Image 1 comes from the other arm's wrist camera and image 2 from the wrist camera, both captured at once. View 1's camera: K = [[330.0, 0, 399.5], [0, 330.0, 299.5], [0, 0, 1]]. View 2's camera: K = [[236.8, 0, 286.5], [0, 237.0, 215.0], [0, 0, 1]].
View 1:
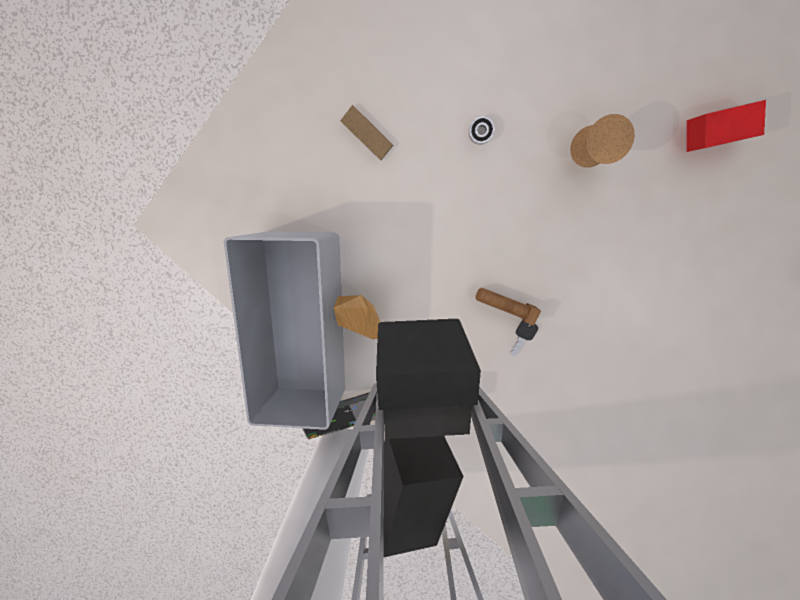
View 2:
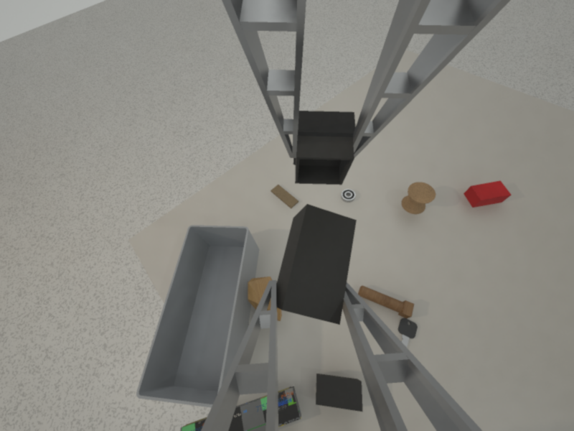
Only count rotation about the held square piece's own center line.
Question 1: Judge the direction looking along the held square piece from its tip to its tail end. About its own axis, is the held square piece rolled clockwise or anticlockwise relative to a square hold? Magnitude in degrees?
Anticlockwise, 14°

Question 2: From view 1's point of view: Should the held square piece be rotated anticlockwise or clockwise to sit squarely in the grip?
Clockwise

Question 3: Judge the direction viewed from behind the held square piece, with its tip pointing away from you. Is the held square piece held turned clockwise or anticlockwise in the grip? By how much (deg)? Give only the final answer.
Clockwise, 14°
